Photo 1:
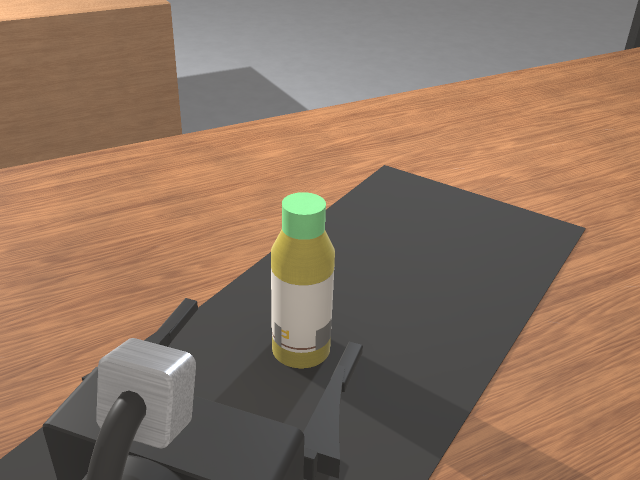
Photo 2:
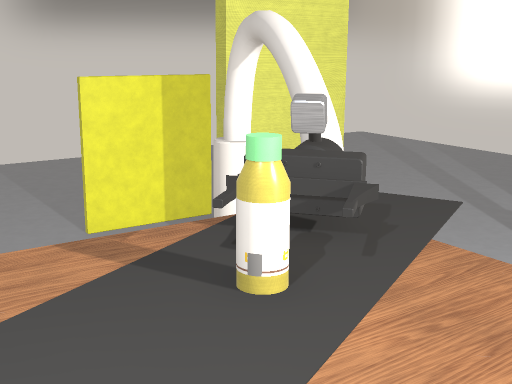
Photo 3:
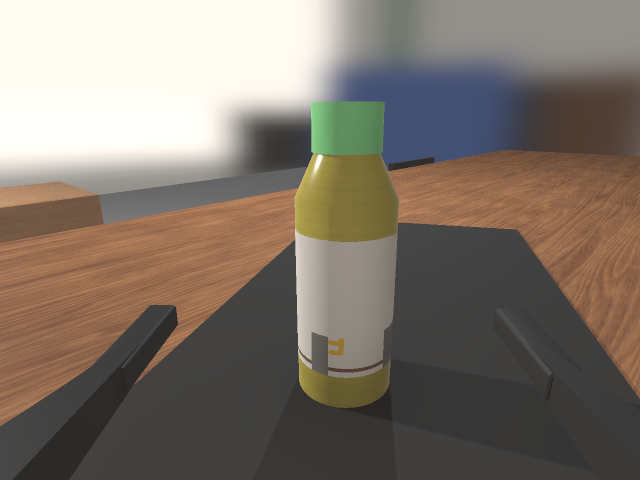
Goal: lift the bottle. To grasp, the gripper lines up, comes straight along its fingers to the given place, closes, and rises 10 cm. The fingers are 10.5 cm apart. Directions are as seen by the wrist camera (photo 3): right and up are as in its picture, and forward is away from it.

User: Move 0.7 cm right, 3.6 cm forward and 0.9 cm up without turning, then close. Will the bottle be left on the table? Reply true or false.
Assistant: false
